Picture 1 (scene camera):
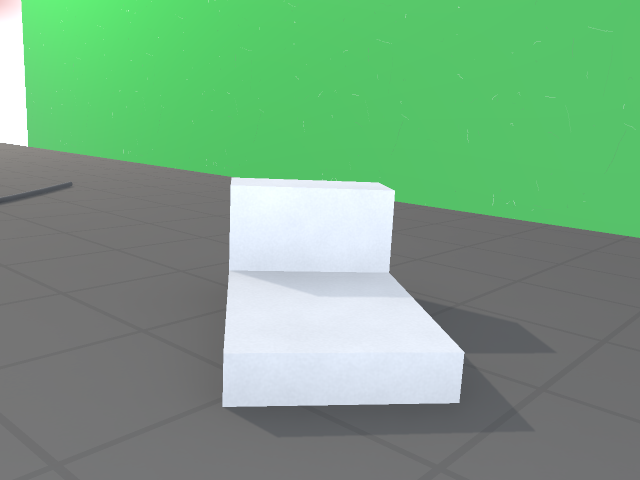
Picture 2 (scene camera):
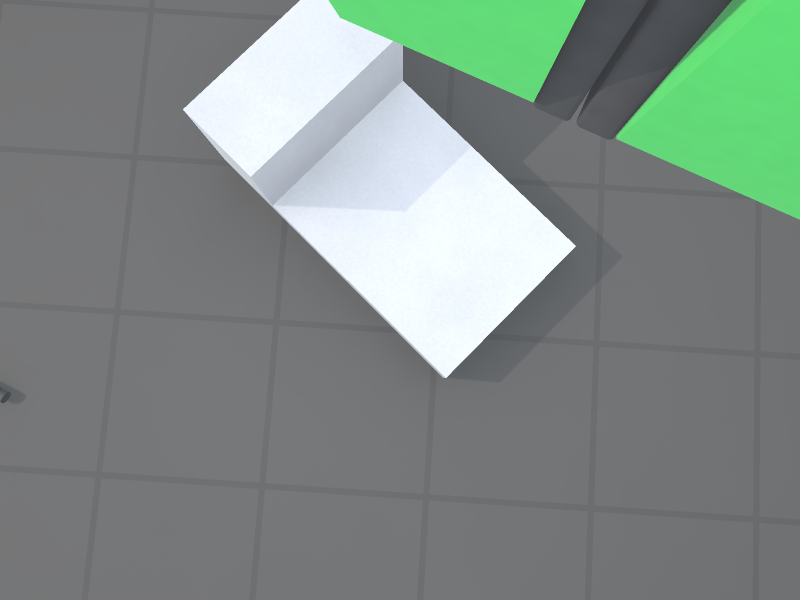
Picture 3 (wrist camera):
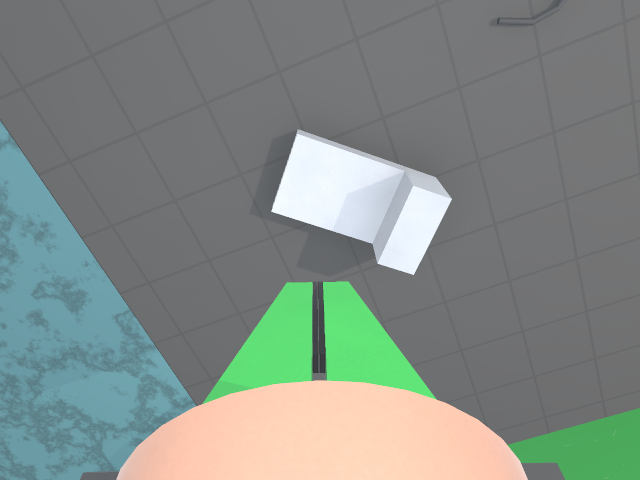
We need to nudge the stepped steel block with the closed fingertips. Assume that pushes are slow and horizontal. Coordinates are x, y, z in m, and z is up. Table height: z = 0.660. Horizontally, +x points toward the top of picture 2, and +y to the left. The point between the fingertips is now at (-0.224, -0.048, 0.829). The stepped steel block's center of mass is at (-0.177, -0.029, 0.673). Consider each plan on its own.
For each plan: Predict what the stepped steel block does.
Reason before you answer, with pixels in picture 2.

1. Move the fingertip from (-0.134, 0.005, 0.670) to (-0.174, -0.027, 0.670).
Center of mass: (362, 164)
Path: (249, 26) to (355, 157)
The line of the push goes through the center of mass.
That leaves almost no lever to turn it.
Answer: It slides along with almost no turn.

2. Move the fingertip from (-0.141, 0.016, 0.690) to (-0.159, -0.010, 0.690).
Center of mass: (362, 164)
Path: (188, 10) to (283, 75)
Looking along the push, its line passes 0.004 m left of the center of mass.
That leaves almost no lever to turn it.
Answer: It slides along with almost no turn.

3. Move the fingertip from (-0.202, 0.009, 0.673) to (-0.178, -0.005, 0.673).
Center of mass: (362, 164)
Path: (225, 248) to (276, 166)
Looking along the push, its line passes 0.021 m left of the center of mass.
Pushing on the left turns it clockwise.
Answer: It slides, and turns clockwise by about 15° (seen from above).

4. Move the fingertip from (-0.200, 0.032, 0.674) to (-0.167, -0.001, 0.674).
Center of mass: (362, 164)
Path: (144, 242) to (263, 129)
Looking along the push, its line passes 0.027 m left of the center of mass.
Pushing on the left turns it clockwise.
Answer: It slides, and turns clockwise by about 20° (seen from above).

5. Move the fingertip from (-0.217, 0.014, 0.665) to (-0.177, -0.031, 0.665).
Center of mass: (362, 164)
Path: (213, 304) to (370, 171)
Looking along the push, its line passes 0.001 m right of the center of mass.
That leaves almost no lever to turn it.
Answer: It slides along with almost no turn.

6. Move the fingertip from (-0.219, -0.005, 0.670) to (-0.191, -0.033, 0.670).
Center of mass: (362, 164)
Path: (277, 311) to (376, 215)
Looking along the push, its line passes 0.013 m right of the center of mass.
Pushing on the right turns it counterclockwise.
Answer: It slides, and turns counterclockwise by about 25° (seen from above).

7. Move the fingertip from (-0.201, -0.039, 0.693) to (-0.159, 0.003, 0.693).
Center of mass: (362, 164)
Path: (397, 233) to (234, 72)
Looking along the push, its line passes 0.010 m left of the center of mass.
Pushing on the left turns it clockwise.
Answer: It slides, and turns clockwise by about 20° (seen from above).

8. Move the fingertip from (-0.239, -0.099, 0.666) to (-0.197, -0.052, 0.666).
Center of mass: (362, 164)
Path: (606, 381) to (440, 239)
The line of the push goes through the center of mass.
That leaves almost no lever to turn it.
Answer: It slides along with almost no turn.
